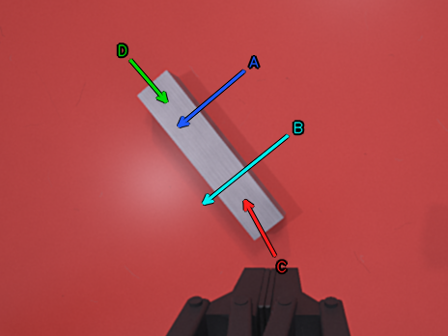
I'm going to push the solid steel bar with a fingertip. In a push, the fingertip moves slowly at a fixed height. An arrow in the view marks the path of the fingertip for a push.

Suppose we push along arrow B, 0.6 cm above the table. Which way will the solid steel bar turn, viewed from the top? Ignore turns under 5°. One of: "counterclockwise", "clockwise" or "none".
clockwise
